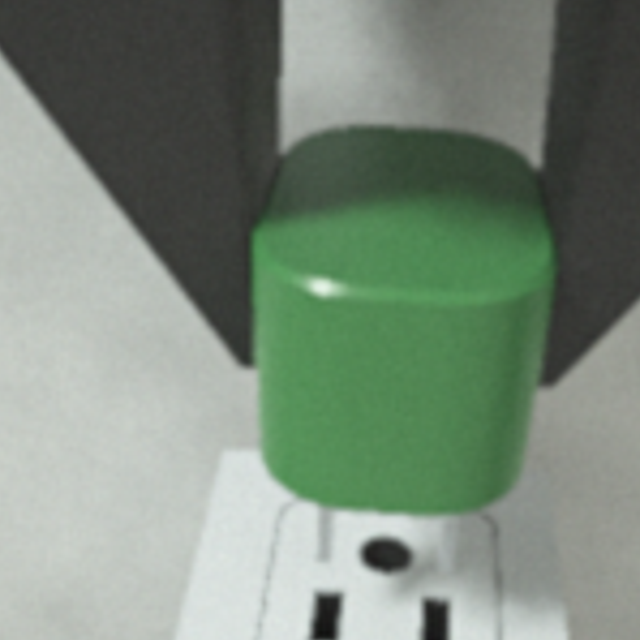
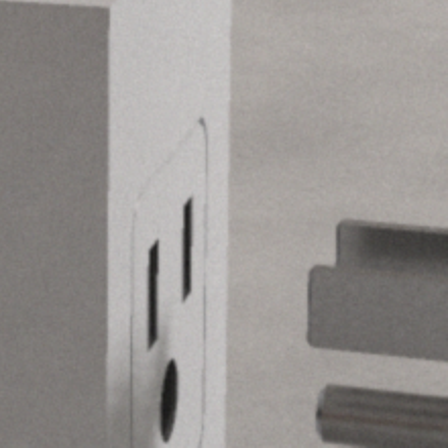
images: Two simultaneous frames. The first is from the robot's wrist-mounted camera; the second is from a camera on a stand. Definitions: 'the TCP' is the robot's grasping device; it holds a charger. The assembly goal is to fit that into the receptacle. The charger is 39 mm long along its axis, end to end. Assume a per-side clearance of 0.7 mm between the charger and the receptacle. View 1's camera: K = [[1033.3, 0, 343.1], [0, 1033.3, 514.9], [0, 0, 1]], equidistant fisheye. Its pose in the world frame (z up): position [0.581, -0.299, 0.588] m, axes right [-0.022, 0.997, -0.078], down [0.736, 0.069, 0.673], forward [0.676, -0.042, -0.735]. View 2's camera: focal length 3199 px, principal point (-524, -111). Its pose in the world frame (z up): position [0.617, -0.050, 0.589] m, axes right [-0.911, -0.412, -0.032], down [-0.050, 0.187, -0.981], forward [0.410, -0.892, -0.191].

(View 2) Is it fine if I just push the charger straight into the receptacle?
Yes. It's lined up and straight, so slide it straight in.
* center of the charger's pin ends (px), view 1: (387, 517)
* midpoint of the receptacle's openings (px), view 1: (383, 589)
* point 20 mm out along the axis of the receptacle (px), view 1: (392, 459)
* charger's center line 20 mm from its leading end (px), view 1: (397, 367)
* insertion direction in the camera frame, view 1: [-0.02, 0.74, 0.68]
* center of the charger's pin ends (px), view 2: (321, 342)
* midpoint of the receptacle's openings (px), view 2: (169, 332)
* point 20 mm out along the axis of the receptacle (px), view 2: (423, 359)
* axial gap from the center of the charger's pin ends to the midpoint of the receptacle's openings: 1.2 cm
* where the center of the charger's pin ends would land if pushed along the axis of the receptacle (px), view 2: (170, 326)
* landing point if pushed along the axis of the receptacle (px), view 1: (382, 591)
